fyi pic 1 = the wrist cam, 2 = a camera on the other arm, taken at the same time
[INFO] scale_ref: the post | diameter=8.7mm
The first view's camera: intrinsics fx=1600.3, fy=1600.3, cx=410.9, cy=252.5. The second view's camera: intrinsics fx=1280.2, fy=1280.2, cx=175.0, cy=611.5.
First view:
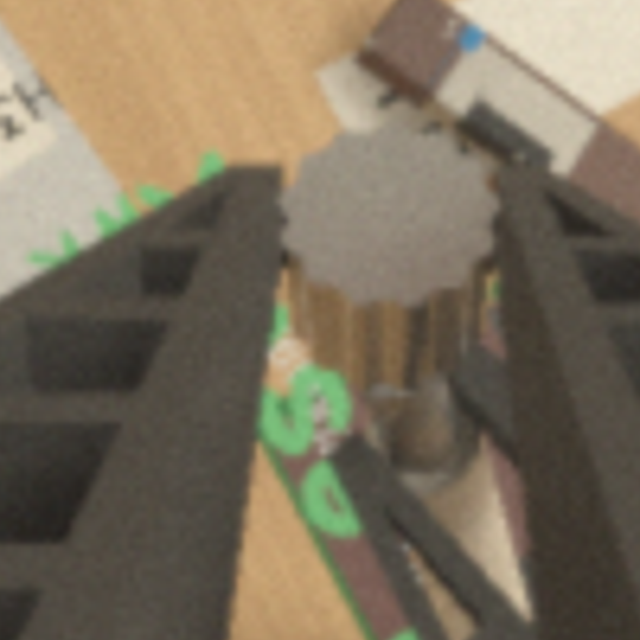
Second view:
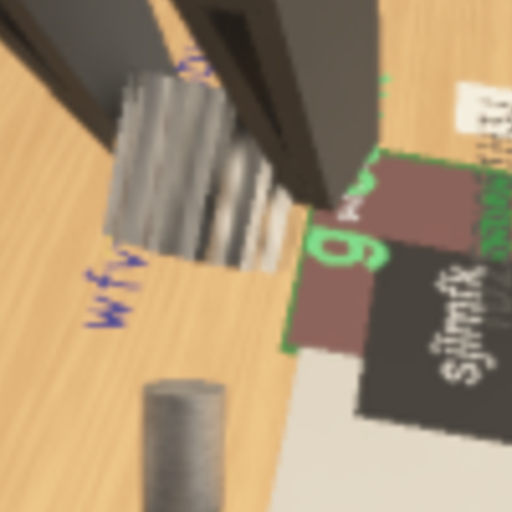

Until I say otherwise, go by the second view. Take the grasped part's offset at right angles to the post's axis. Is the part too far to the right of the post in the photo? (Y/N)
Y

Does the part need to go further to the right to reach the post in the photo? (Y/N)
N

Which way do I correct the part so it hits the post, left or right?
left

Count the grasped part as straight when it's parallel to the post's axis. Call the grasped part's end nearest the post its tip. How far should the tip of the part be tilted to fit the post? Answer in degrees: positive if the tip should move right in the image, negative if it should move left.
+10.0°

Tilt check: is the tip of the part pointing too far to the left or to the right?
left

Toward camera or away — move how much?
1.4 mm away from the camera.

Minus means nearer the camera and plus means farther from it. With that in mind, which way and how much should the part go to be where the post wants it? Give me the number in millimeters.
+1.4 mm

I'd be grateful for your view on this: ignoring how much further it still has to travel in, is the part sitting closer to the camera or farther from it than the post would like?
closer
